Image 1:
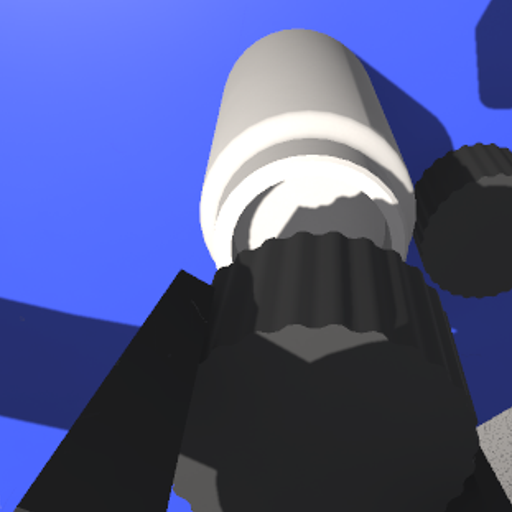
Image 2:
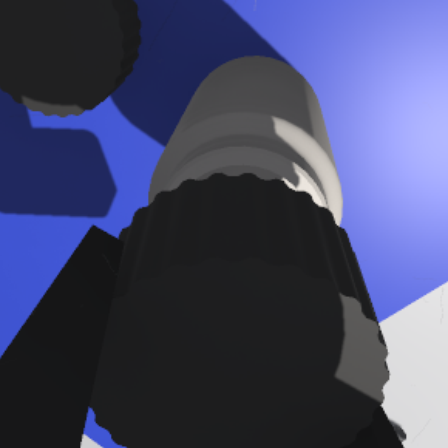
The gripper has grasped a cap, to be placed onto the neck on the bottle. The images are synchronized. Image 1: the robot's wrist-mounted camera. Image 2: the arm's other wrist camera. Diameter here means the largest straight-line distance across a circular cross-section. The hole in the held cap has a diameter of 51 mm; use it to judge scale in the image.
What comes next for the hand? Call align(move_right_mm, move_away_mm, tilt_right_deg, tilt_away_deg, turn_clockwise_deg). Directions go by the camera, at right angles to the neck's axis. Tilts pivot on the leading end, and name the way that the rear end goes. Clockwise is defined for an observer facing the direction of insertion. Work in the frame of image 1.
align(0.2, -3.7, 4, 4, 0)
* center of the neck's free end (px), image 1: (311, 253)
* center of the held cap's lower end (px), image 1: (319, 351)
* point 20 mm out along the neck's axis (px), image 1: (315, 297)
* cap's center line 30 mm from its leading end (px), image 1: (317, 451)
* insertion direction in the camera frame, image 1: [-0.07, -0.67, 0.74]
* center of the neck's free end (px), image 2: (241, 236)
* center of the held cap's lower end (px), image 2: (233, 290)
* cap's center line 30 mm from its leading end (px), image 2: (233, 383)
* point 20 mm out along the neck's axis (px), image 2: (237, 271)
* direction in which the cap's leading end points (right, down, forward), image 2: [0.00, -0.62, 0.78]
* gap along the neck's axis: 35 mm
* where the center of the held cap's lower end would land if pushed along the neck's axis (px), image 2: (241, 224)
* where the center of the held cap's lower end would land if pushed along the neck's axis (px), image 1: (312, 266)
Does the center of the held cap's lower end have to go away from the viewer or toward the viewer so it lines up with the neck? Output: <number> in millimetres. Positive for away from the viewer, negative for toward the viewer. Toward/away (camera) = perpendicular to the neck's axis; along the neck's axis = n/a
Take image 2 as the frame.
4
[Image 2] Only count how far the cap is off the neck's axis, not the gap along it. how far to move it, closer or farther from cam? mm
farther, 4 mm
